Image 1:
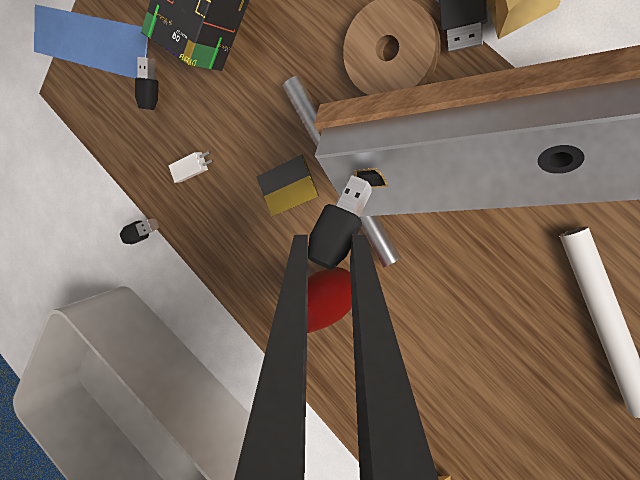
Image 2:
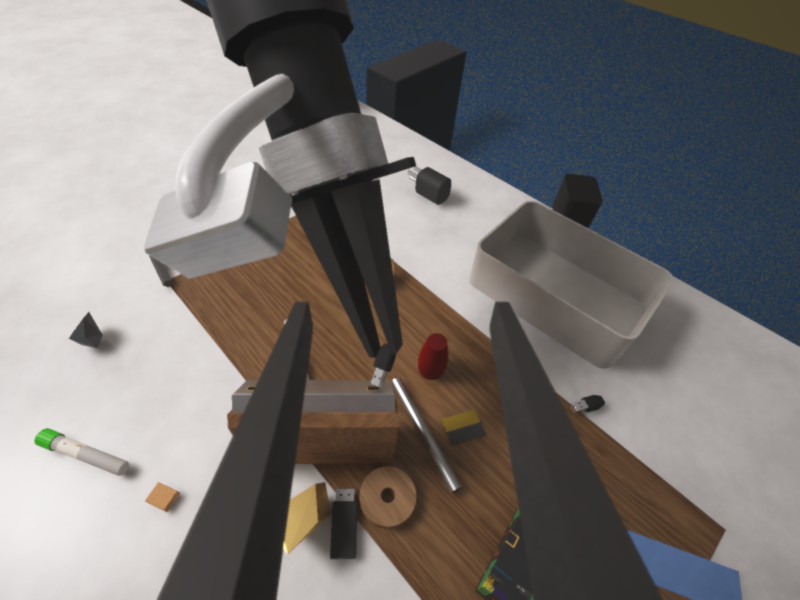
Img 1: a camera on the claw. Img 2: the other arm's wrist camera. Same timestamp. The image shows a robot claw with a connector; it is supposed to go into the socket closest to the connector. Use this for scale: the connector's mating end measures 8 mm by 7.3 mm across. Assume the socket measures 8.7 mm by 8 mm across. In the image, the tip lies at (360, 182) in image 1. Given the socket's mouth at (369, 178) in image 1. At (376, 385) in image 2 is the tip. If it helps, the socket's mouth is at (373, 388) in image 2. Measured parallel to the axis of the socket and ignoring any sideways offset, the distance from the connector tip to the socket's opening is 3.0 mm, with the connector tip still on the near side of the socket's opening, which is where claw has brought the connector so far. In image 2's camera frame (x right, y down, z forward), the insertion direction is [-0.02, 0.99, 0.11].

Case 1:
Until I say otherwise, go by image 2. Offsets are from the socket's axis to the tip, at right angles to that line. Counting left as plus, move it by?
2 mm
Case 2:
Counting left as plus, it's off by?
-2 mm
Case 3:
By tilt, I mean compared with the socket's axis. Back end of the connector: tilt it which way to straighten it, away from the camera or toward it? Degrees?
Toward the camera, 8°
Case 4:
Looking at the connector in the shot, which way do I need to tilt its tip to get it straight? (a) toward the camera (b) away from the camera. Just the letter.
b
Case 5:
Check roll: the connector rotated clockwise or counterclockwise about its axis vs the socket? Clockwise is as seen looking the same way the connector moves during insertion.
Clockwise
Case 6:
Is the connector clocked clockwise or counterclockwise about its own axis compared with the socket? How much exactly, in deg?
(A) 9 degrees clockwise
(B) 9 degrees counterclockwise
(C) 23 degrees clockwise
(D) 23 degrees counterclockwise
C
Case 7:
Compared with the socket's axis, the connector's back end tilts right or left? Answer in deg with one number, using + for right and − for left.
+18
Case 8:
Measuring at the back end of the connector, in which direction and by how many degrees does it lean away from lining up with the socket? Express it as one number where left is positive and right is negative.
-18°
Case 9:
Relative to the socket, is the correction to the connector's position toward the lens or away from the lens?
Away from the lens
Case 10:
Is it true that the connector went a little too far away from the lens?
No
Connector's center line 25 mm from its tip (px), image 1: (326, 250)
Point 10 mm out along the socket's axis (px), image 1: (364, 203)
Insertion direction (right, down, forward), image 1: [0.23, -0.84, 0.50]
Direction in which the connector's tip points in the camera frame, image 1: [0.44, -0.87, 0.23]
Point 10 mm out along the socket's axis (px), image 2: (373, 374)
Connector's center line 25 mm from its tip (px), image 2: (387, 351)
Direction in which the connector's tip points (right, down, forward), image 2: [-0.33, 0.94, -0.04]
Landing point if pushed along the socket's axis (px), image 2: (376, 389)
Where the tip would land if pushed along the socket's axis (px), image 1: (362, 175)
